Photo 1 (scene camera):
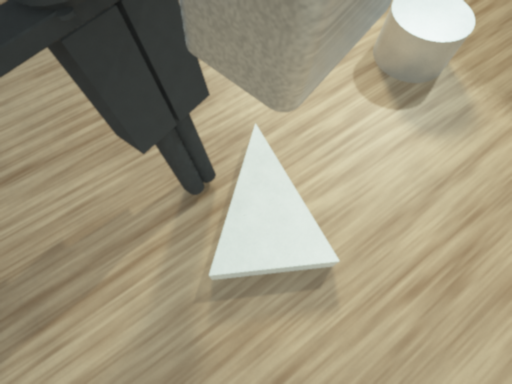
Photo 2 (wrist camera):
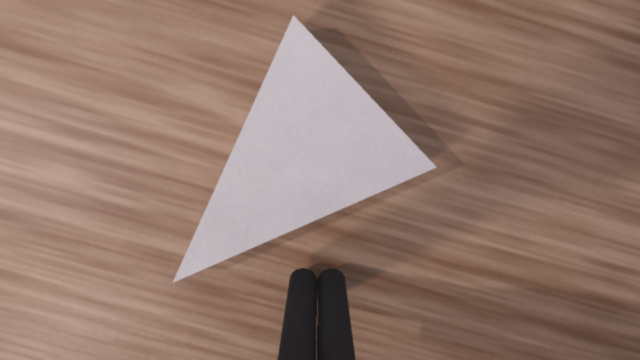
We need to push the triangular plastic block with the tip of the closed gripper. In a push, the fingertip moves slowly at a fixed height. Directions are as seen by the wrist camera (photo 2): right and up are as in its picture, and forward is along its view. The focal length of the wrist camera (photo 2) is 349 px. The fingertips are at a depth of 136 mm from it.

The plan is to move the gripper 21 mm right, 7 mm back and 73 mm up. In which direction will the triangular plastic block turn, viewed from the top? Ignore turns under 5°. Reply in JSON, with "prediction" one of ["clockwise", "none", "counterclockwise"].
{"prediction": "counterclockwise"}

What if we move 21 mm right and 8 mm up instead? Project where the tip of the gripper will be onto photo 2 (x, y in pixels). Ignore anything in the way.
(370, 264)
